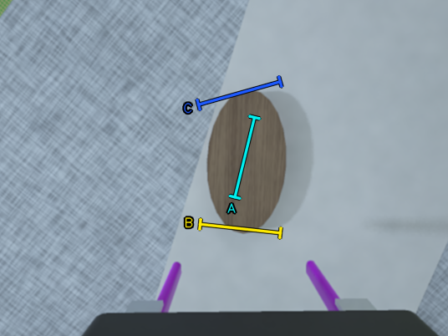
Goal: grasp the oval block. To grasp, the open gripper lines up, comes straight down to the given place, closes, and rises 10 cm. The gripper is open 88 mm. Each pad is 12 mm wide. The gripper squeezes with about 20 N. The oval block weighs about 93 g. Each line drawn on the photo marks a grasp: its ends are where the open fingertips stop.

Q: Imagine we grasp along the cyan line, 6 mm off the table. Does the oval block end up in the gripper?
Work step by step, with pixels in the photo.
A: Open fingertips: [234, 197] and [254, 117]
Way in: a finger hits the oval block at [258, 115].
Answer: No
